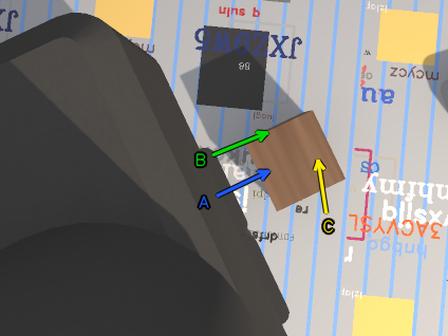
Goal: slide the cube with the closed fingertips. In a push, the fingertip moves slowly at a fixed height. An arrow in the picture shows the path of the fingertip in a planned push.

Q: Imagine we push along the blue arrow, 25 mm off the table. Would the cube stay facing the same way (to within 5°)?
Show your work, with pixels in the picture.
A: The push goes from [217, 195] to [268, 171].
In the picture, it goes mostly right.
The center of mass is at [291, 158].
The push's line passes through the center of mass.
Pushing right, through the center of mass, slides it with almost no turn.
Answer: Yes
